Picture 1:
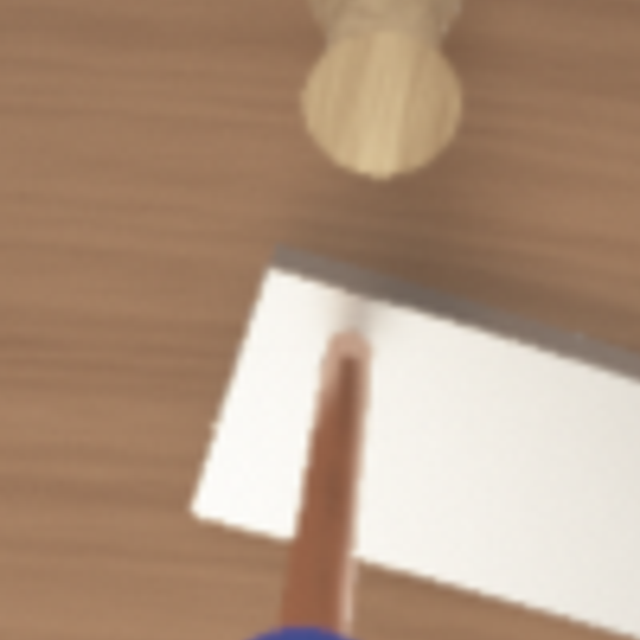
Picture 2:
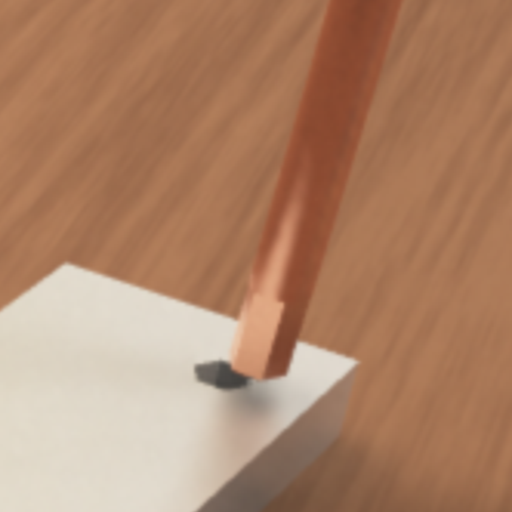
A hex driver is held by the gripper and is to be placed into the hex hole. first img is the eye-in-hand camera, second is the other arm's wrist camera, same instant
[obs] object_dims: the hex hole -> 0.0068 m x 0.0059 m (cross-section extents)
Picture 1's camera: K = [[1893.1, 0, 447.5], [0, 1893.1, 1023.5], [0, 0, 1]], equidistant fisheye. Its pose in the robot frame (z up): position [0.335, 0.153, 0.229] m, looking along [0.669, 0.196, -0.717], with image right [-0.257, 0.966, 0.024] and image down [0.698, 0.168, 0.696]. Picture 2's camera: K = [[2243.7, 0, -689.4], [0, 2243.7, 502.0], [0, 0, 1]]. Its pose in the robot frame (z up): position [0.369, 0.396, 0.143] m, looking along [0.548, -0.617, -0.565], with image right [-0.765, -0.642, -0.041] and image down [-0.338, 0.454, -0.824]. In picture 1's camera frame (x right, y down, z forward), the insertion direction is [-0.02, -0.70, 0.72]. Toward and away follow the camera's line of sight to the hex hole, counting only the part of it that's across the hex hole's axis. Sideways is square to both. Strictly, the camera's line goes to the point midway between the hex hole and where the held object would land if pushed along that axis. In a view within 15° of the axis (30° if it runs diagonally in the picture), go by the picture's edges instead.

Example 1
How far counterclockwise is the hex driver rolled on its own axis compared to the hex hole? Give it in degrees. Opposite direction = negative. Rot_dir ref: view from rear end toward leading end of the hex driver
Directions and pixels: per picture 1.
+2
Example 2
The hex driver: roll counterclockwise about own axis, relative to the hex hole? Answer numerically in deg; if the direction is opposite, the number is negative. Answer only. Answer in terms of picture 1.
+2
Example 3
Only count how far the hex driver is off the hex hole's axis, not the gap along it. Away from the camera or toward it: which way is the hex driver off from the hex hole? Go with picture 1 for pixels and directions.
toward
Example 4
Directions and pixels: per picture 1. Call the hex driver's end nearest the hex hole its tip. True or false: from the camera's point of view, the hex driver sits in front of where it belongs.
True
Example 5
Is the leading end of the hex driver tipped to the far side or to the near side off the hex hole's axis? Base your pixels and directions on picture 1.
Far side
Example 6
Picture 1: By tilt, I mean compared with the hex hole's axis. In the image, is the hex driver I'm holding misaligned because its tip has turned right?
Yes
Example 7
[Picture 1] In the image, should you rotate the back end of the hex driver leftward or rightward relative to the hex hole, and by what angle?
Rightward, 2°
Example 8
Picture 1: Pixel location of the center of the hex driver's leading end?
(348,350)
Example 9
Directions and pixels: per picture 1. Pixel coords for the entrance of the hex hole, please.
(342,367)
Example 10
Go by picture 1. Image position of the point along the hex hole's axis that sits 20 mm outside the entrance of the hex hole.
(338,437)
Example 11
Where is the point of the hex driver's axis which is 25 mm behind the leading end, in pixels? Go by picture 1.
(338,429)
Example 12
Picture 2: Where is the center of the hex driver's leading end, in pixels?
(256,368)
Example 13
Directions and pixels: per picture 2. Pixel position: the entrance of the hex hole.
(222,375)
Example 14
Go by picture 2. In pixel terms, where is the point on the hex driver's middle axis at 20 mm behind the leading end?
(305,204)
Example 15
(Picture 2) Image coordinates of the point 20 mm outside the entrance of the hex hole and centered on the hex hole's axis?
(258,213)
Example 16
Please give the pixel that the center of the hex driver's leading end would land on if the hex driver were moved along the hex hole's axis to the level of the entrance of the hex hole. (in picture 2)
(253,384)
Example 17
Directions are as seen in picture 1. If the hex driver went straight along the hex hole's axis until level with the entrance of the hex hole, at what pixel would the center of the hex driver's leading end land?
(348,343)
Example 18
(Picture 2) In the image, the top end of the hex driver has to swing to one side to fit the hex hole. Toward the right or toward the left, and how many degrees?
Toward the left, 3°
